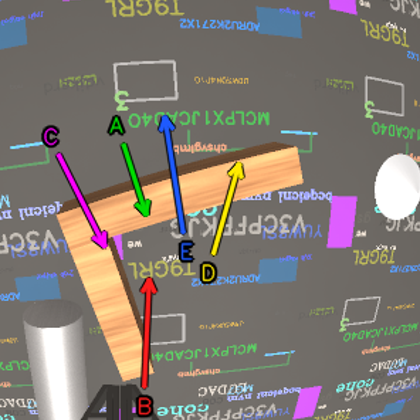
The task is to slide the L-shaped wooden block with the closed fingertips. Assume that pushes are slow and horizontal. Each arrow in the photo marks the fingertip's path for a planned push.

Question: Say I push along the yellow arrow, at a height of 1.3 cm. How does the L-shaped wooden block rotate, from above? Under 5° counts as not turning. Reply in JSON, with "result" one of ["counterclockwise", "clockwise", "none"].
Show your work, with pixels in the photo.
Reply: The push goes from [213, 253] to [238, 164].
In the photo, it goes mostly up.
The center of mass is at [152, 239].
The push's line passes right of the center of mass.
Pushing up, right of the center of mass, turns it counterclockwise.
Answer: {"result": "counterclockwise"}
